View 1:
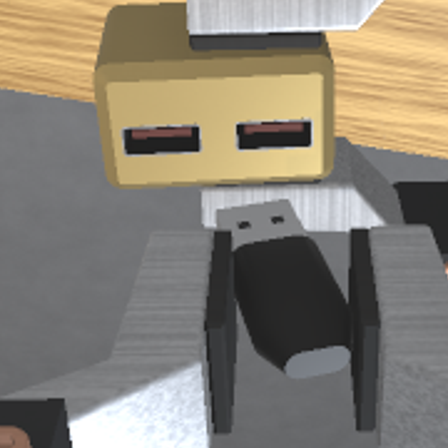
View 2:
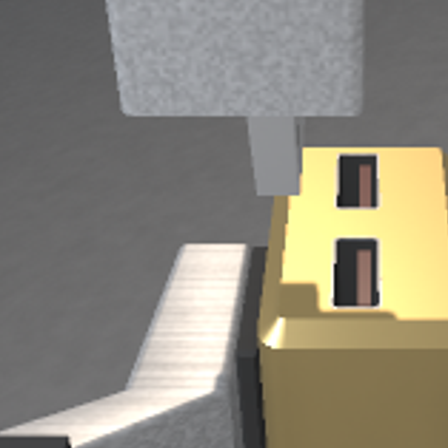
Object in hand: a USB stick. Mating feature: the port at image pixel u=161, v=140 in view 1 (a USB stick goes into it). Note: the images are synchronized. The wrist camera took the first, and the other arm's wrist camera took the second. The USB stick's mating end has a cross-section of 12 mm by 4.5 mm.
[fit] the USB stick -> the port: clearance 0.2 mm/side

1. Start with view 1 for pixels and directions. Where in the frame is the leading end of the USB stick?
(252, 215)
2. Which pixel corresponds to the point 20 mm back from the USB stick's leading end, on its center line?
(285, 289)
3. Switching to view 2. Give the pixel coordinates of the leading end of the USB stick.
(281, 157)
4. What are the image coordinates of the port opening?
(357, 180)
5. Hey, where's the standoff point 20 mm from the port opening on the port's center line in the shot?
(356, 29)
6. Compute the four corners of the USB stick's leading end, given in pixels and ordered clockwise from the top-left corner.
(263, 120), (305, 120), (300, 197), (256, 197)
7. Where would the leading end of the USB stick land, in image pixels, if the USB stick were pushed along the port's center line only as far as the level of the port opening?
(286, 247)
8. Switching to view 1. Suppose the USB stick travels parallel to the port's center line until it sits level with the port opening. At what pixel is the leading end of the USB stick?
(249, 177)
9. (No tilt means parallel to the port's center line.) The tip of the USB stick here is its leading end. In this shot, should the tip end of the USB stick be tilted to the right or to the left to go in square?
It should be tilted to the right.
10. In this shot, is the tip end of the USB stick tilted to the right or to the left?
It's tilted to the left.
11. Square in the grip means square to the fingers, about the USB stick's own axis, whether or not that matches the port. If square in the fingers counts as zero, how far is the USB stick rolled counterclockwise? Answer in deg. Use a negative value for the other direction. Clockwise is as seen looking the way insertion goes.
-0.2
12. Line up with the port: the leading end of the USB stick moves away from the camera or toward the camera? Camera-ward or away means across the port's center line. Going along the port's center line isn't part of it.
Toward
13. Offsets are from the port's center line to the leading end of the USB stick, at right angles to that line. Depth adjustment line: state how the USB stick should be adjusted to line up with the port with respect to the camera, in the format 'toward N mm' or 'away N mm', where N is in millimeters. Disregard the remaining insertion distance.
toward 7 mm
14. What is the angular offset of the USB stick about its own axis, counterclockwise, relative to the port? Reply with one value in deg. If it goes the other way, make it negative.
0.0
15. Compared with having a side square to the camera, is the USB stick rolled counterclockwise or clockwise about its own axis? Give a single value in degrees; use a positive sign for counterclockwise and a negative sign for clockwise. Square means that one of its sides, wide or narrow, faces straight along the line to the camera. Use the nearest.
-17.9
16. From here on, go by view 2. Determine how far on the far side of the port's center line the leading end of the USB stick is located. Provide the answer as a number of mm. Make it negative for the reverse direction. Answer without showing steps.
-14
